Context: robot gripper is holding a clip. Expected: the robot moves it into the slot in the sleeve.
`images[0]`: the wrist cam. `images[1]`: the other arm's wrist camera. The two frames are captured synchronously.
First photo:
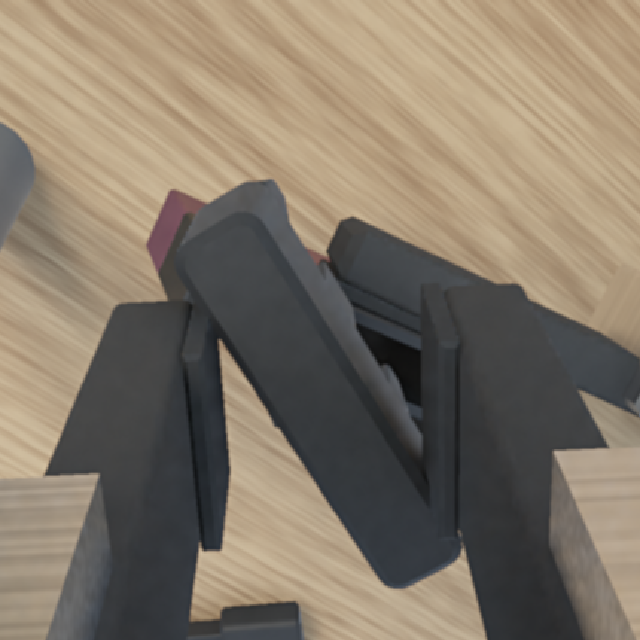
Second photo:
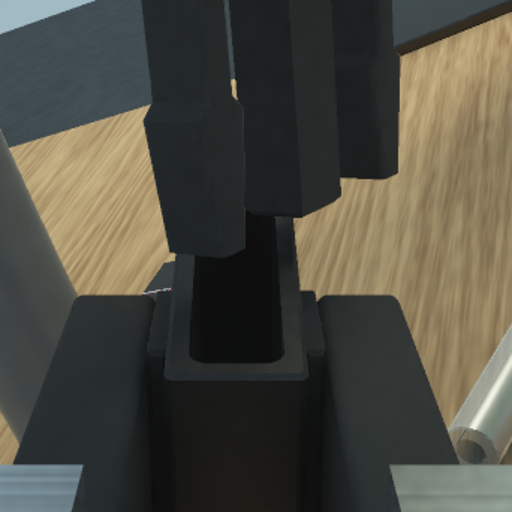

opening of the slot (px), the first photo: (330, 341)
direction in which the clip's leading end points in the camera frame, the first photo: [-0.01, -0.32, 0.95]

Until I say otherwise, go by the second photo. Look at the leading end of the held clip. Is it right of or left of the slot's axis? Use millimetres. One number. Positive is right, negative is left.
5.2
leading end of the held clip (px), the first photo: (318, 295)
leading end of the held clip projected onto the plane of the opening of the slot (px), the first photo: (314, 291)

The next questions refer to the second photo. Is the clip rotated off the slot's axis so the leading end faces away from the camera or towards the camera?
towards

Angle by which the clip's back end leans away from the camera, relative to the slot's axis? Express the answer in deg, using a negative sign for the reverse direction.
11
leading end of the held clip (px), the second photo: (294, 208)
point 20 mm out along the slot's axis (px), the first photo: (369, 389)
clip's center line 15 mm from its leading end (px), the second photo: (283, 38)

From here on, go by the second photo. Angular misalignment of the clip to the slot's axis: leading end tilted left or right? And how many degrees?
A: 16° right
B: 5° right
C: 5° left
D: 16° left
B

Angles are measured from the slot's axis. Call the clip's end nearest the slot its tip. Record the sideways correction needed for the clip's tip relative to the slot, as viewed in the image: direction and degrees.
Left, 5°

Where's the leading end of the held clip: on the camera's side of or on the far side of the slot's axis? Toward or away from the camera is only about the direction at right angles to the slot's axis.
far side

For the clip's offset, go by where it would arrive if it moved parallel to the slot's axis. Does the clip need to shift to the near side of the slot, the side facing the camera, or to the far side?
near

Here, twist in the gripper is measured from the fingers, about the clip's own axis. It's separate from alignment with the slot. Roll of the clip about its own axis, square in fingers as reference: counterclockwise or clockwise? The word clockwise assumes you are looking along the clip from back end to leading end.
counterclockwise
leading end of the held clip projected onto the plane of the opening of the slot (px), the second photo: (294, 231)
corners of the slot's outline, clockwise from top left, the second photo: (200, 175), (272, 175), (285, 363), (187, 363)

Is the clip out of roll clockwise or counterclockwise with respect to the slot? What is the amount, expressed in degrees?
clockwise, 33°
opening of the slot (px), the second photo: (236, 255)
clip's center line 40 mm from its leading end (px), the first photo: (324, 397)
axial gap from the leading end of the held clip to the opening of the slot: 2.3 mm

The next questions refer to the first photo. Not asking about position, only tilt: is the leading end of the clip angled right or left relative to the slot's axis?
right

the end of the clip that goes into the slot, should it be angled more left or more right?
left

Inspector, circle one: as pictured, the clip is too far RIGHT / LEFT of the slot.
Left

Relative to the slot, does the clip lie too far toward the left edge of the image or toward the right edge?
It lies too far toward the left edge.
